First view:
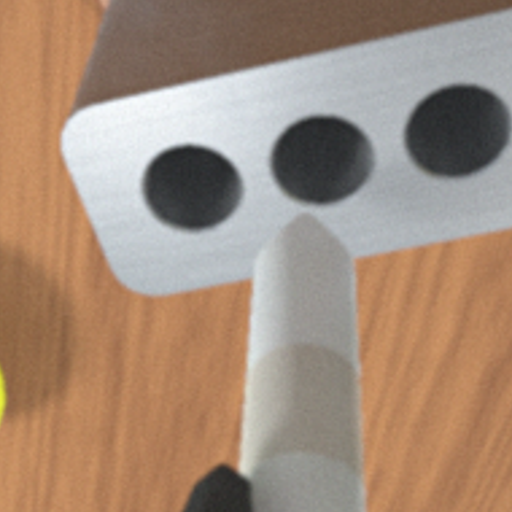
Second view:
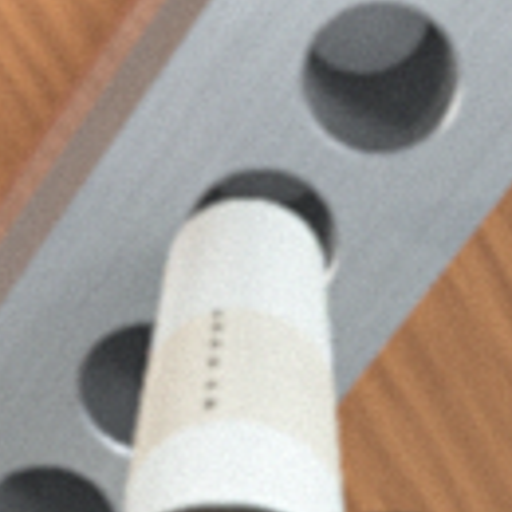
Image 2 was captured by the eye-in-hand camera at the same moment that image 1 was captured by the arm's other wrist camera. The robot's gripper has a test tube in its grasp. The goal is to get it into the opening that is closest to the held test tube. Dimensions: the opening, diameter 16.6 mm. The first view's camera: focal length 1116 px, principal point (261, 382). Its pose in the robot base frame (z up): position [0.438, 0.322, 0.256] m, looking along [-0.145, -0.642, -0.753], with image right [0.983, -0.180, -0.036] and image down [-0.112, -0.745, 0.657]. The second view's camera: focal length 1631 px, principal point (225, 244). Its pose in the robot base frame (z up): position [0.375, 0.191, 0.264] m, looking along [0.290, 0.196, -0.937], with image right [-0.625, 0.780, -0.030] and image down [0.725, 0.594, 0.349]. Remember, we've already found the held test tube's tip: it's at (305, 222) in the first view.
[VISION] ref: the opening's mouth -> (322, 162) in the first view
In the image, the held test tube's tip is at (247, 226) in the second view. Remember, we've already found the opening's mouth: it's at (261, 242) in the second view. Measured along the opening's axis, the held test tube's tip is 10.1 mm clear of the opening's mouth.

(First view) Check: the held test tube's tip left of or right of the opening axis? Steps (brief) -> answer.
Tip at (305, 222), opening at (322, 162)
Gap along the axis ≈ 10.1 mm
Pushed straight in, it lands at (305, 189)
Its miss has a component of 16.3 px left
Scale that way ≈ 6.05 px/mm
Offset = 16.3 / 6.05 = 2.7 mm
Final answer: Left
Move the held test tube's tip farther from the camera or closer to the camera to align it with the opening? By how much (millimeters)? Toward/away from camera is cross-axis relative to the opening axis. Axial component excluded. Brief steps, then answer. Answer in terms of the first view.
The first view: tip at (305, 222), opening at (322, 162)
The second view: tip at (247, 226), opening at (261, 242)
Let g be the gap along the axis, d the offset away from the first view's camera, and s the offset to the right in the first view
s ≈ -2.7 mm
In the first view it looks 9.3 mm out along the axis: 0.5 g + 0.87 d + 0.01 s = 9.3
In the second view it looks -1.6 mm out along the axis: 0.35 g - 0.68 d + 0.65 s = -1.6
Solving: g = 10.0 mm, d = 4.9 mm
Final answer: Closer, 4.9 mm
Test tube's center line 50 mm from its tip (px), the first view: (302, 439)
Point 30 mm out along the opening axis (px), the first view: (322, 269)
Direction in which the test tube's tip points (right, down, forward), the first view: [0.04, -0.66, 0.75]
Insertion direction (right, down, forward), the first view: [0.04, -0.66, 0.75]
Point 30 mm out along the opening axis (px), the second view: (258, 353)
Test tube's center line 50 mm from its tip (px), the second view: (236, 451)
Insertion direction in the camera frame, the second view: [0.03, -0.35, 0.94]
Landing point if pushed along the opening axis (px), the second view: (249, 195)
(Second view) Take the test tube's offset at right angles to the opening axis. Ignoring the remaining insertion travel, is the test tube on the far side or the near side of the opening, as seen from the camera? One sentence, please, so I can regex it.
It is on the near side.
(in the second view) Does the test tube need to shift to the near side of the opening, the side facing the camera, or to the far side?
far
